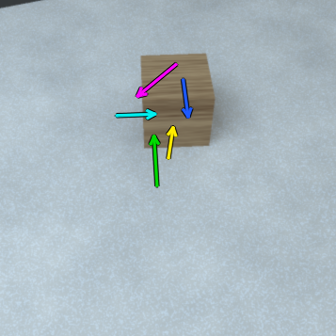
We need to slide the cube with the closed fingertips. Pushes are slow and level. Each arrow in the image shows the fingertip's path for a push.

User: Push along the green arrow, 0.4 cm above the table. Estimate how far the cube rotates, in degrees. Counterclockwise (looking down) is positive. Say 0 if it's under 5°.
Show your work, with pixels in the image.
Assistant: The push goes from [157, 185] to [154, 136].
In the image, it goes mostly up.
The center of mass is at [175, 100]. Projected to the push's height, it's at [174, 120].
The push's line passes left of the center of mass.
Pushing up, left of the center of mass, turns it clockwise.
Answer: -9
